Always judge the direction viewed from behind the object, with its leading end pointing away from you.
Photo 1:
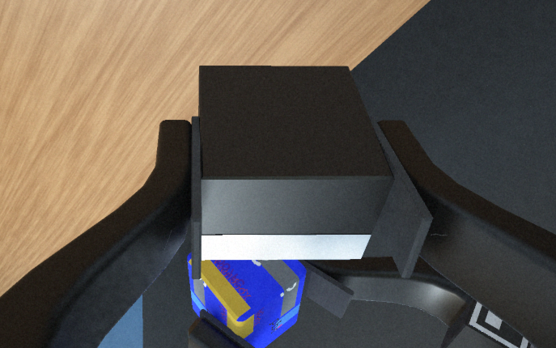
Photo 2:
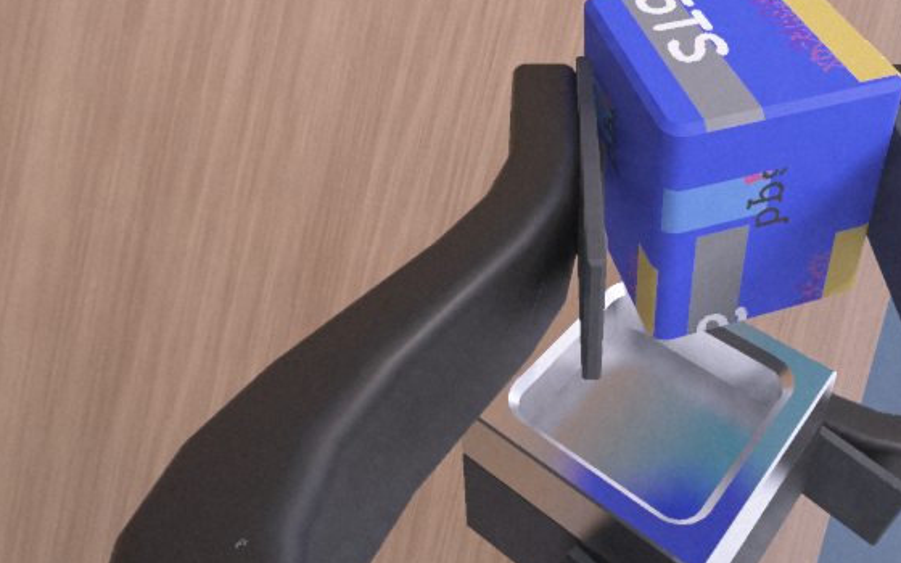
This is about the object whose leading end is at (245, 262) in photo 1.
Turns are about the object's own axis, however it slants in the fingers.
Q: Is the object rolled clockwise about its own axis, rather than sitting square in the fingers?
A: No
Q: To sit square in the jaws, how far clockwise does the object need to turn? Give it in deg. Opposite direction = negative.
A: 16.6
